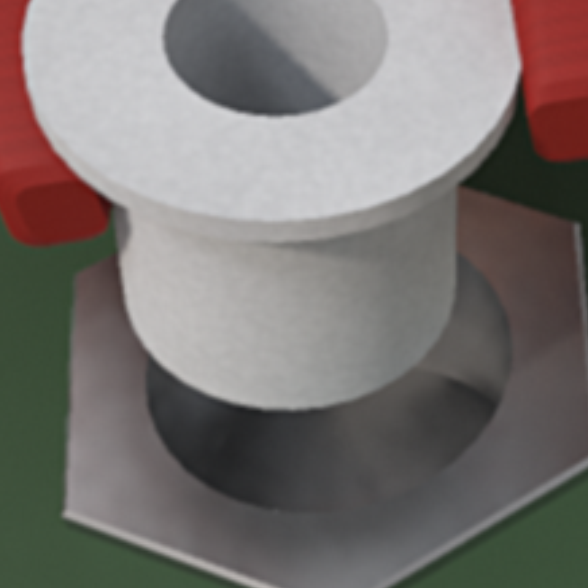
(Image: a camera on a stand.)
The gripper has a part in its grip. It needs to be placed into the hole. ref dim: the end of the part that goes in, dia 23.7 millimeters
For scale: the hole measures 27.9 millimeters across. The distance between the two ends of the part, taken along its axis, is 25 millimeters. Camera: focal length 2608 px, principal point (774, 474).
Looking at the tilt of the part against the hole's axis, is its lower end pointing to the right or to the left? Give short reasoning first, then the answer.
Lower end at (291, 279)
20 mm back along its center line: (279, 85)
If it were straight, that would be at (239, 89)
The difference has a component of 39.1 px to the right
At about 15.22 px/mm, that's 39.1 / 15.22 = 2.6 mm
Its top leans asin(2.6 / 20) = 7° that way, so its lower end points to the left
=> left
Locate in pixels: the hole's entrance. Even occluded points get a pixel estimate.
(329, 361)
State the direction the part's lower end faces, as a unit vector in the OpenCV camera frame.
[-0.11, 0.58, 0.80]
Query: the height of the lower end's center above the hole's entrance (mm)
10.4
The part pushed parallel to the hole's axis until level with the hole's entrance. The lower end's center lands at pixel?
(315, 366)
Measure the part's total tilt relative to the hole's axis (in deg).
7
